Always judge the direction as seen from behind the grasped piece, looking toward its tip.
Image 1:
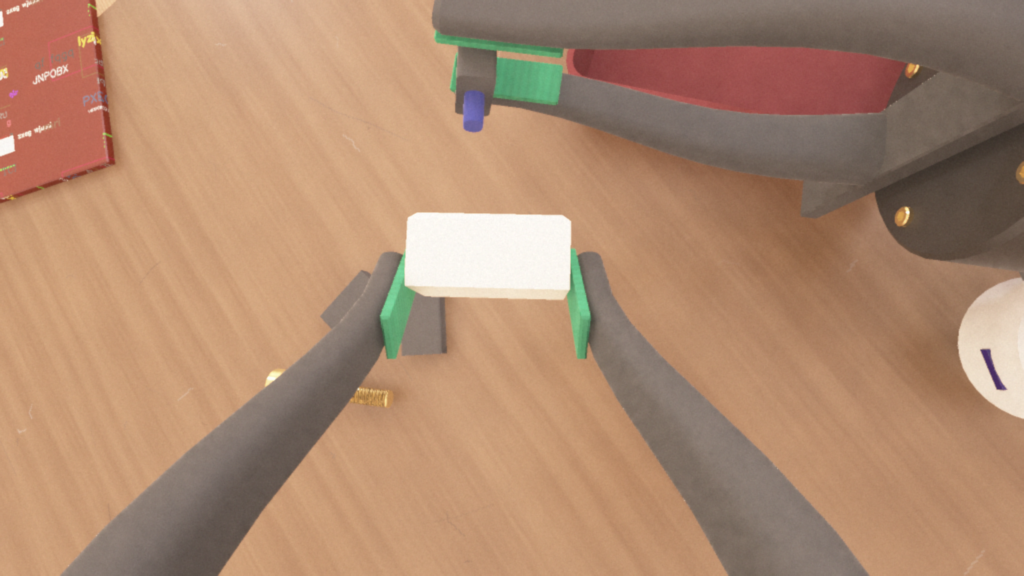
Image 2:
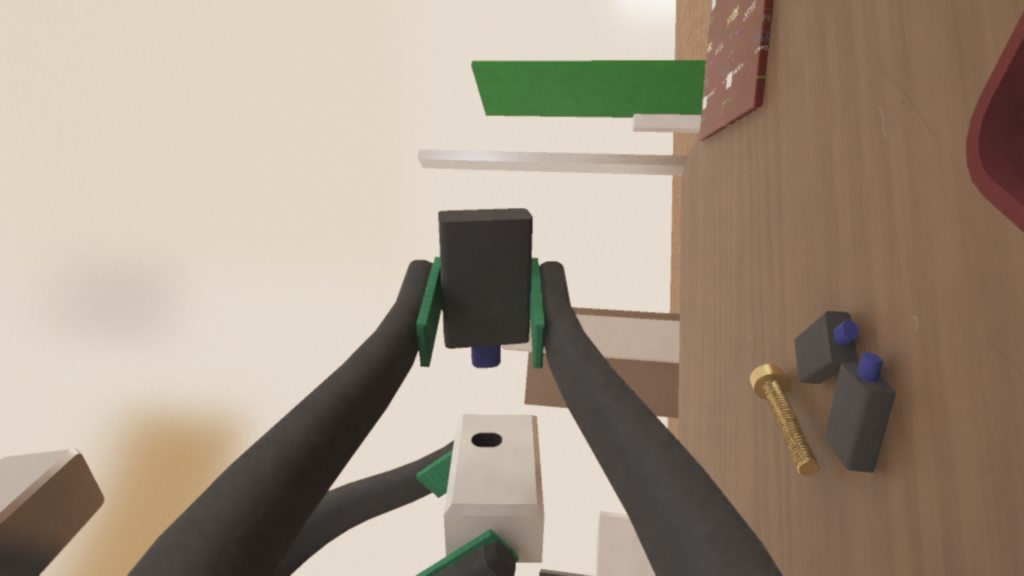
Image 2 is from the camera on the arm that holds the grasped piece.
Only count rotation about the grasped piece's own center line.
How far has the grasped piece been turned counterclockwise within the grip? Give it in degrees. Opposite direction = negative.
9.7
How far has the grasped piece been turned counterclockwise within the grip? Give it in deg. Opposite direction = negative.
9.7
